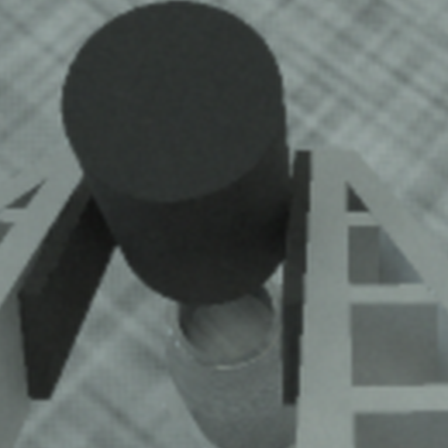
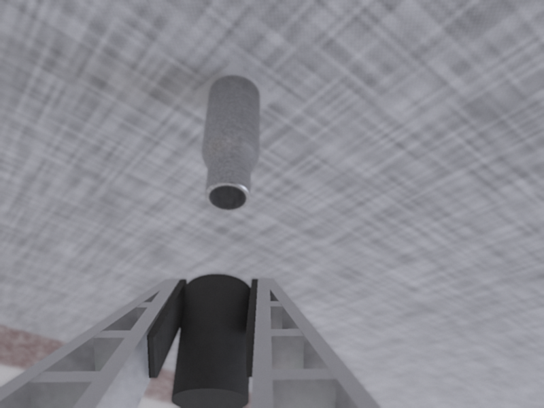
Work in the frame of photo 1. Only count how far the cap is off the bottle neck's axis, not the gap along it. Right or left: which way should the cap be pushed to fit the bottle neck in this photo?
It should be pushed to the left.
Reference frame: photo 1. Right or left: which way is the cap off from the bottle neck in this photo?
It's off to the right.
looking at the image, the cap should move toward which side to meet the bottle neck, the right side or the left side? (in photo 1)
the left side
